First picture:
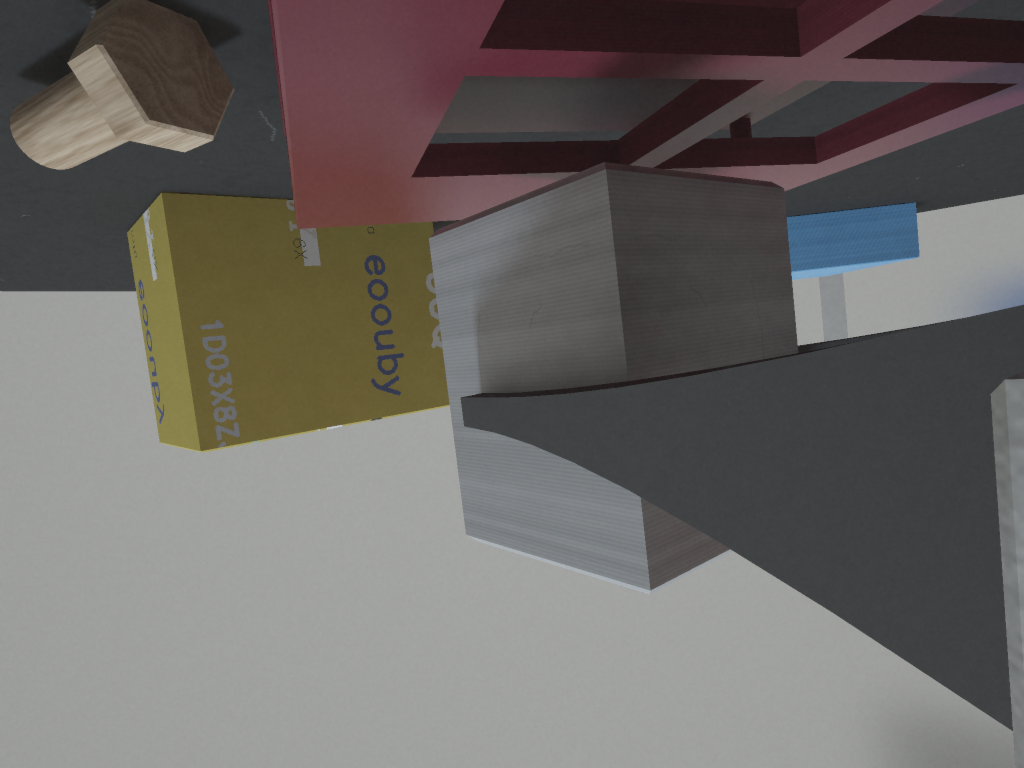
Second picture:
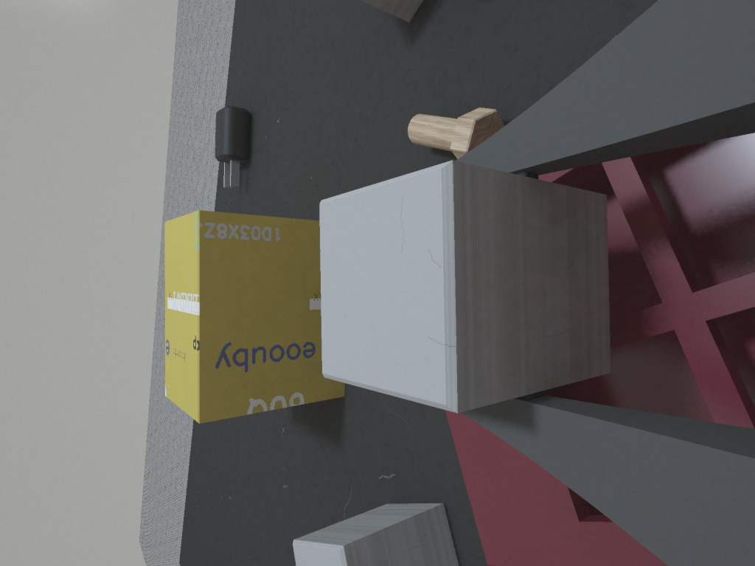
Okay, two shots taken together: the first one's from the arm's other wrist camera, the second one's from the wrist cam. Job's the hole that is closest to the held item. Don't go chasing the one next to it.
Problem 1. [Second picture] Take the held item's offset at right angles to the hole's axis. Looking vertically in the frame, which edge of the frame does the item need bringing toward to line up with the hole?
The top edge
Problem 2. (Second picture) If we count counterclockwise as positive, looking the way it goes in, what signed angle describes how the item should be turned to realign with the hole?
21°
